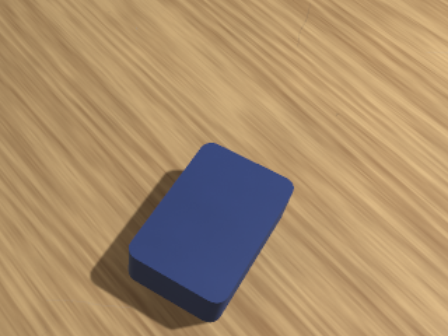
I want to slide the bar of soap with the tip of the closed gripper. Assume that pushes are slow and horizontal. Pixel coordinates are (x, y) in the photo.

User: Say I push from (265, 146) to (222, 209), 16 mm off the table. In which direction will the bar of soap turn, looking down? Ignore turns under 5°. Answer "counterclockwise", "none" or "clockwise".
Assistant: none
